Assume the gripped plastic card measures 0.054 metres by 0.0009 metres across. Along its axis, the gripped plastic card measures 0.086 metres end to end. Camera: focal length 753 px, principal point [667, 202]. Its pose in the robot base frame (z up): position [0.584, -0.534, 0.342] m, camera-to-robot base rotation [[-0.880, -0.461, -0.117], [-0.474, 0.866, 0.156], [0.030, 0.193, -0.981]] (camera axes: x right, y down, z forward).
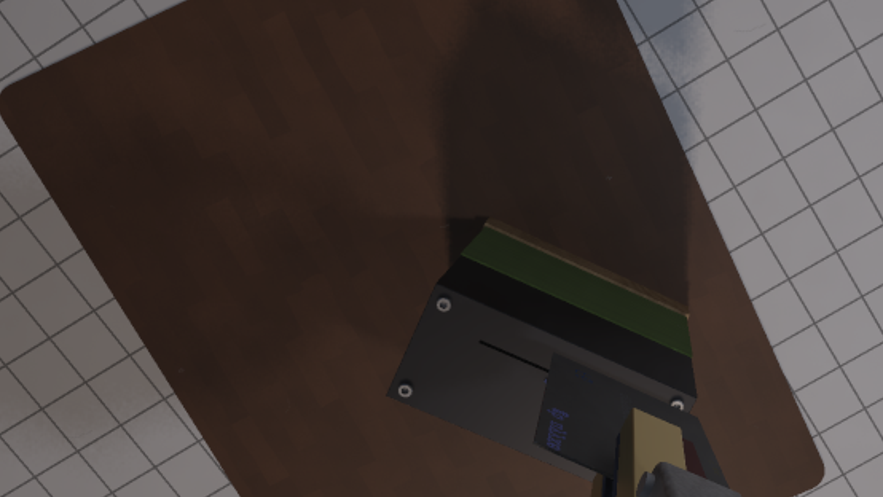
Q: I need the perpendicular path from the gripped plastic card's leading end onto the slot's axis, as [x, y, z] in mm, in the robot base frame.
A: [23.6, 11.2, 0.0]

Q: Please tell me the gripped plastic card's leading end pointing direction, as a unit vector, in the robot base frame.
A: [-0.01, 0.18, -0.98]

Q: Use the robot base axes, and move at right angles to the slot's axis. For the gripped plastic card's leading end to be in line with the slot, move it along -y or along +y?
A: +y

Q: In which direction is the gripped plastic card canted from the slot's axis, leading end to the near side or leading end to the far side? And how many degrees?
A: far side, 10°

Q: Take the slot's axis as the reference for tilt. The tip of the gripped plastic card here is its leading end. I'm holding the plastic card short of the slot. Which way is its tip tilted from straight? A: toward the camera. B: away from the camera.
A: B

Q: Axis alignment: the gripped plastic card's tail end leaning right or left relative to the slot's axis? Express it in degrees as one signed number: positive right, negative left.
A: +2

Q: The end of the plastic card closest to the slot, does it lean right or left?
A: It leans left.

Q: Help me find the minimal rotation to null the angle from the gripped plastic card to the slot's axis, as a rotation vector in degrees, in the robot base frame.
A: [-10, -1, 0]
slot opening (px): [551, 372]
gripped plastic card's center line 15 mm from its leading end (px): [628, 399]
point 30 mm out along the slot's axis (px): [539, 412]
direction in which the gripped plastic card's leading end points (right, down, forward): [-0.10, -0.03, 0.99]
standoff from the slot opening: 8.7 mm
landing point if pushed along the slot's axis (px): [626, 375]
